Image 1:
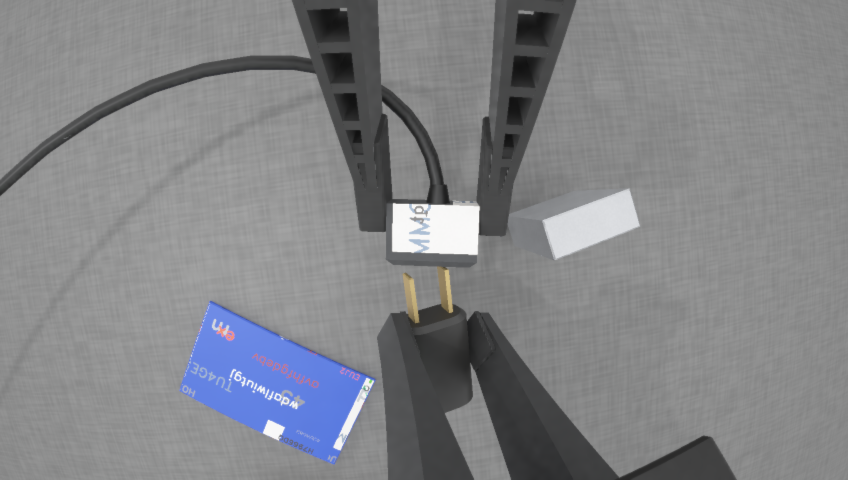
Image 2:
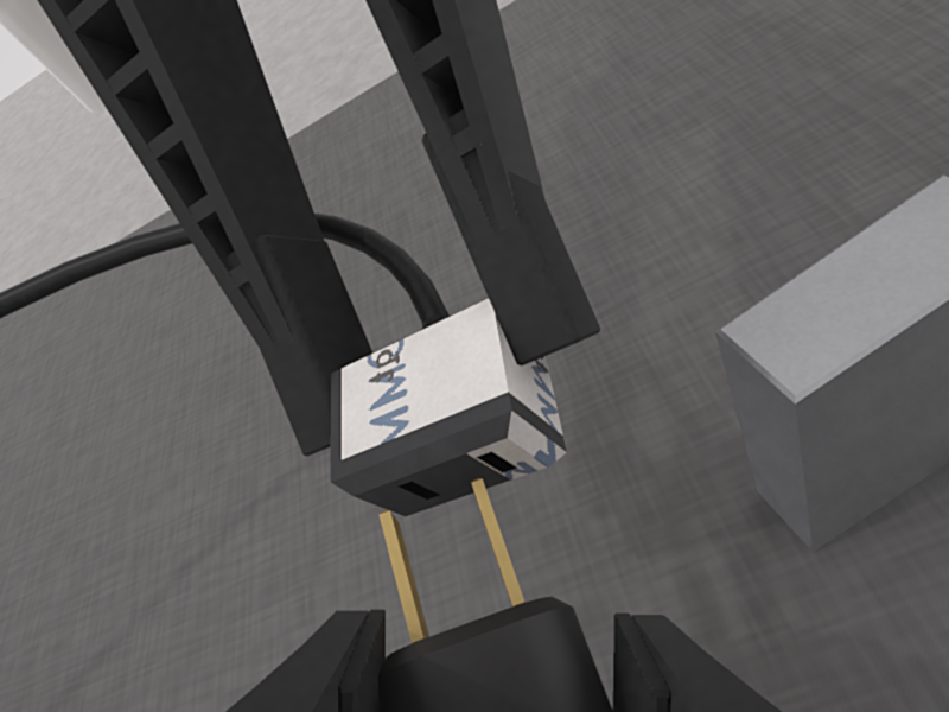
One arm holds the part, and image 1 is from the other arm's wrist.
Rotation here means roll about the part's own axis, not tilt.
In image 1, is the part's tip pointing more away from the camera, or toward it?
toward

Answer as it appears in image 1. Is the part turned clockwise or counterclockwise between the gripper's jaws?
clockwise

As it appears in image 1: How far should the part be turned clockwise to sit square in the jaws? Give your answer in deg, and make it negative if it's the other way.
-4.4
